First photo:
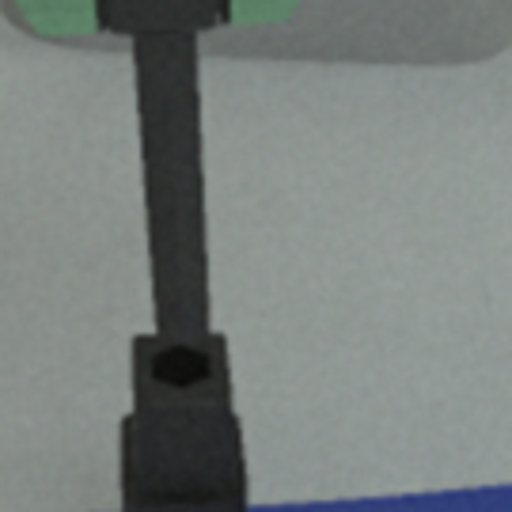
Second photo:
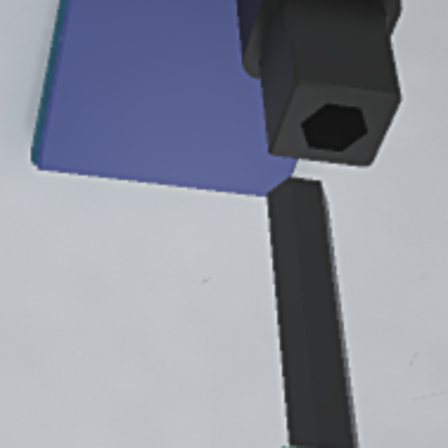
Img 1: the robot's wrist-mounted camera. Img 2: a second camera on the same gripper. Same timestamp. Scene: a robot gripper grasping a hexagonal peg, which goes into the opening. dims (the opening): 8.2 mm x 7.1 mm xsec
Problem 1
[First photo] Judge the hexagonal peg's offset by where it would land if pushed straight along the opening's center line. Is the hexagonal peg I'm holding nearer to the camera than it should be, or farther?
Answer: It's nearer than it should be.
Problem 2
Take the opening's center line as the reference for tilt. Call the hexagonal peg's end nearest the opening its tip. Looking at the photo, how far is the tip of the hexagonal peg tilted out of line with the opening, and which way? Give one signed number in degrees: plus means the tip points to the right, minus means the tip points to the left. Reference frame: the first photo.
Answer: 2.1°
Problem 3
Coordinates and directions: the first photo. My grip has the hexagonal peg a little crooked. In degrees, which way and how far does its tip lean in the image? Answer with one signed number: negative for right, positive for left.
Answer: -2.1°
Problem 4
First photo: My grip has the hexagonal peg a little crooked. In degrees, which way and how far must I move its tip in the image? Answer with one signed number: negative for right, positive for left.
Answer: 2.1°
